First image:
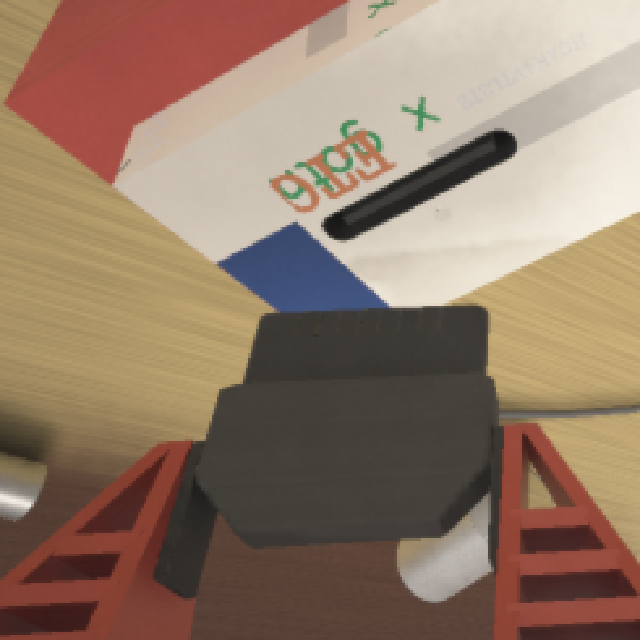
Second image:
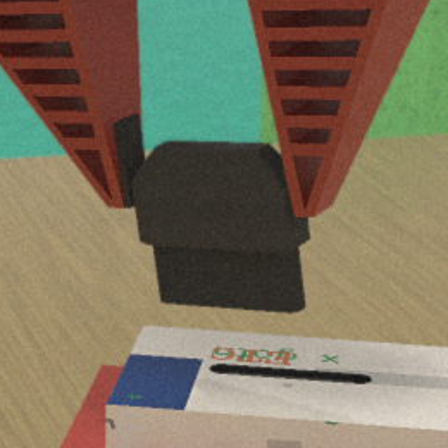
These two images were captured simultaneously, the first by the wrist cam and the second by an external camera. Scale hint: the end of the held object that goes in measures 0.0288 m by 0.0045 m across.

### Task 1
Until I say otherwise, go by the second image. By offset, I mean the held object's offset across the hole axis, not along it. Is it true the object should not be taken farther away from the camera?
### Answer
No

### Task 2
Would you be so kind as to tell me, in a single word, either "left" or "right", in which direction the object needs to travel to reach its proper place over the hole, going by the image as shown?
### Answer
right

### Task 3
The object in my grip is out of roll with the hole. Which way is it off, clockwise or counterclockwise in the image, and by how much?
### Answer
Clockwise, by 24°.

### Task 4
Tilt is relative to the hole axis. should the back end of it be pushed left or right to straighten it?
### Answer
right

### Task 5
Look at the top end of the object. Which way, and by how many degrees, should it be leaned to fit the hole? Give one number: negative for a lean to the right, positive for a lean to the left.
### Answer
-9°
